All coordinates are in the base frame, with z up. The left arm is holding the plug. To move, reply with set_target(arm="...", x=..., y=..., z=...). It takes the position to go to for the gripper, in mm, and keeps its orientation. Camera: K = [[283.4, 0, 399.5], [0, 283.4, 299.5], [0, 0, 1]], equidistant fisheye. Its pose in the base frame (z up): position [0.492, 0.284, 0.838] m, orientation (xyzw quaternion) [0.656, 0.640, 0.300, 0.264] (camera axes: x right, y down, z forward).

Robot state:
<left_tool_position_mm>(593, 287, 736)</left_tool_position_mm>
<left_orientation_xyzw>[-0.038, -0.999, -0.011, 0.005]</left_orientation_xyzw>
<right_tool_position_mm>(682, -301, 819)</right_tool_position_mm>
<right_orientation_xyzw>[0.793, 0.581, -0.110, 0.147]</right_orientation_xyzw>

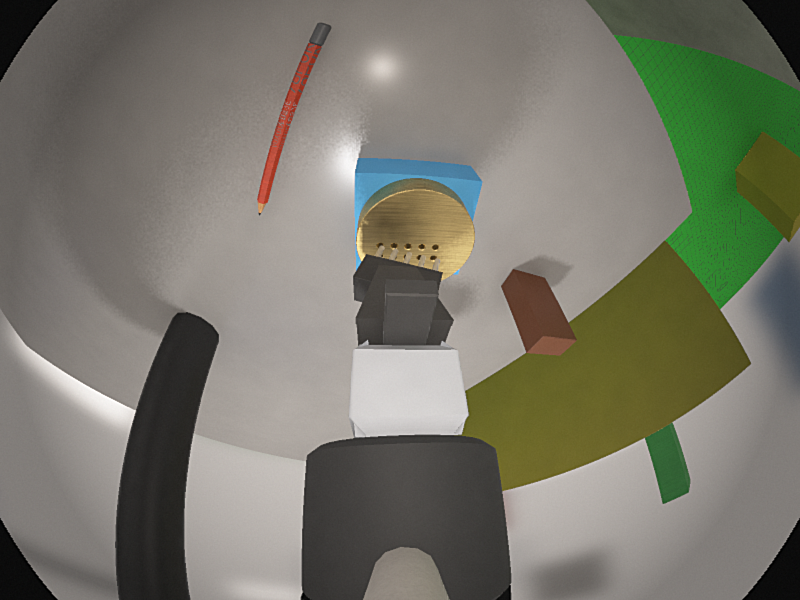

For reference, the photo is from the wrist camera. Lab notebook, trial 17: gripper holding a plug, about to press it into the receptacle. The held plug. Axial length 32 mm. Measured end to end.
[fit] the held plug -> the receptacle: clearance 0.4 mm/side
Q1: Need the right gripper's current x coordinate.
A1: 682

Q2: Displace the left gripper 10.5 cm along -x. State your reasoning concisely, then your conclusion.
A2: Now at (593, 287, 736)
Move by (-105, 0, 0)
x: 593 - 105 = 488
y: 287 + 0 = 287
z: 736 + 0 = 736
Answer: set_target(arm="left", x=488, y=287, z=736)

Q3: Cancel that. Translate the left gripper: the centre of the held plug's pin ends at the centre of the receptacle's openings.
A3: set_target(arm="left", x=593, y=287, z=729)
